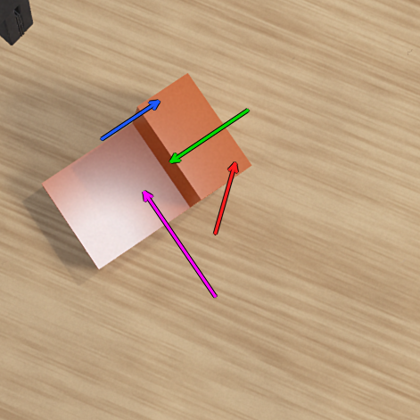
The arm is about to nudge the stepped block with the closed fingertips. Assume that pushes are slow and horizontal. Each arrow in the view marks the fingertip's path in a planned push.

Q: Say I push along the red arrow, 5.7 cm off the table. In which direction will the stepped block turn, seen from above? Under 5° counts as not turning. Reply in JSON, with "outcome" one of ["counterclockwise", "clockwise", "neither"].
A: {"outcome": "counterclockwise"}
